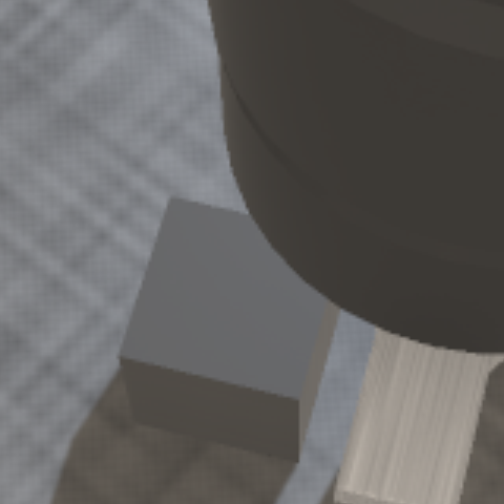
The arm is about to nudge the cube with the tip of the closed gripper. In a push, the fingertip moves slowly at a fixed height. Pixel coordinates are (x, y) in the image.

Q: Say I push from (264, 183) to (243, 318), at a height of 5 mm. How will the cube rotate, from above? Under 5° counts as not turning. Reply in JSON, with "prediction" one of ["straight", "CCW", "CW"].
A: {"prediction": "straight"}
